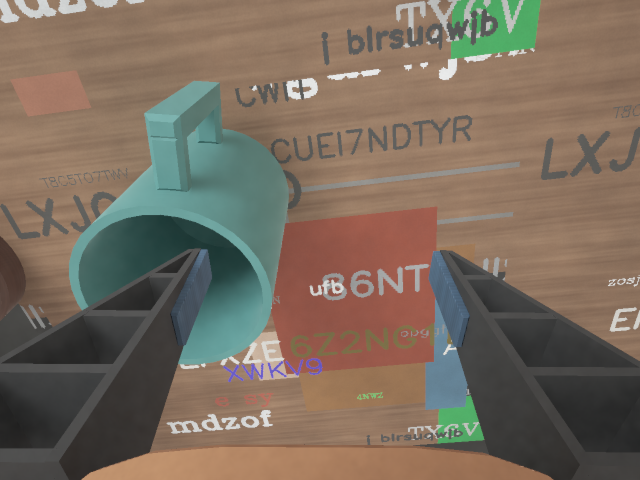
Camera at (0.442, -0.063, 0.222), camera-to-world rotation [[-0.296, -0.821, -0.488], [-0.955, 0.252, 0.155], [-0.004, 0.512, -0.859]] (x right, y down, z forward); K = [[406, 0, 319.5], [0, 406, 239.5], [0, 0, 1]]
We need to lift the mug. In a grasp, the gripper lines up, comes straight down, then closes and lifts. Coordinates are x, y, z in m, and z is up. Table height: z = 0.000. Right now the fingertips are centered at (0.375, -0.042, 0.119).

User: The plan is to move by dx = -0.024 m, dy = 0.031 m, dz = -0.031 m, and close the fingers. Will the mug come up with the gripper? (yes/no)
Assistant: yes
